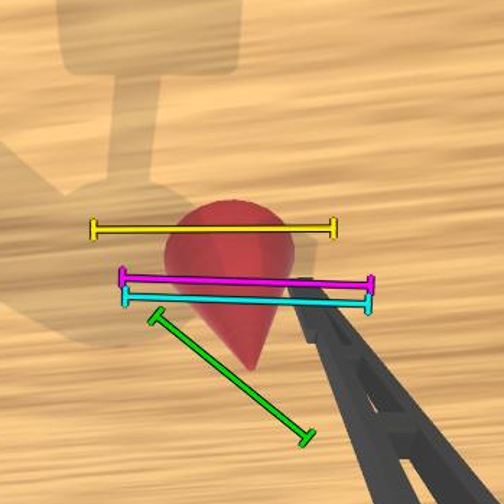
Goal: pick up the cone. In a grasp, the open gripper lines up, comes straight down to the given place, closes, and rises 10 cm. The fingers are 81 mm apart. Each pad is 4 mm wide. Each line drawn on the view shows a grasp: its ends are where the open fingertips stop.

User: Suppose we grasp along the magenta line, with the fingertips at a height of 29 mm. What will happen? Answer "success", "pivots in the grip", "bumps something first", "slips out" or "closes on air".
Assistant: slips out
